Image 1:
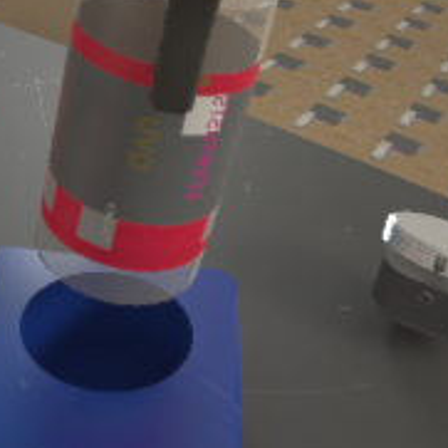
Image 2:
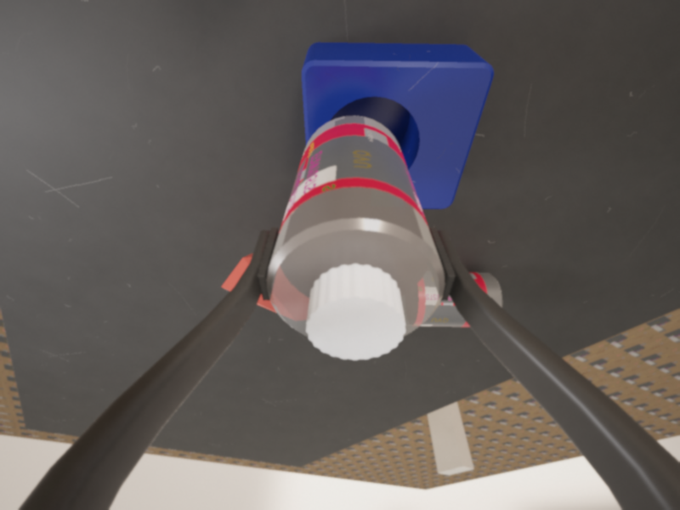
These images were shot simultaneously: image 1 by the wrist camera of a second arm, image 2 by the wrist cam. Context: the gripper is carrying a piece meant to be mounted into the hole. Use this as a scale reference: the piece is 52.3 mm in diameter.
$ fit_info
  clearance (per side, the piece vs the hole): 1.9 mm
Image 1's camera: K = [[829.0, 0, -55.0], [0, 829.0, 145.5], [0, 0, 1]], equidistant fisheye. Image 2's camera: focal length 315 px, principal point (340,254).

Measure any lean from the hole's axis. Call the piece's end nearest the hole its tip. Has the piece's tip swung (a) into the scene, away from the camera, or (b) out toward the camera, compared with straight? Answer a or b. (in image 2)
a
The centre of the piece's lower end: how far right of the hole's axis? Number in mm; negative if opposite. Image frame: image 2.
-11.1
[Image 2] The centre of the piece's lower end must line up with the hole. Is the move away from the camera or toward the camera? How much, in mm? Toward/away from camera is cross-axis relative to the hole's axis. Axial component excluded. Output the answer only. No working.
Away, 1.7 mm
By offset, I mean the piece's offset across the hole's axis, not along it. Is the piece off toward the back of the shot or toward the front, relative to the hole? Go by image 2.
Toward the front
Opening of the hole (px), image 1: (106,327)
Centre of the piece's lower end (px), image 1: (115,253)
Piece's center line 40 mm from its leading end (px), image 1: (143,144)
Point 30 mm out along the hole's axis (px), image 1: (115,254)
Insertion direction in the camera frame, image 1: [0.03, 0.85, 0.52]
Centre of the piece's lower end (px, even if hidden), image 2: (352,166)
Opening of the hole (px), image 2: (370,147)
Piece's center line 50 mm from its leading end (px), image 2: (353,216)
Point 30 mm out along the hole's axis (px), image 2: (374,175)
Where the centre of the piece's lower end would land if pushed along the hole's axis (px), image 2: (351,147)
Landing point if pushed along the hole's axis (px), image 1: (109,304)
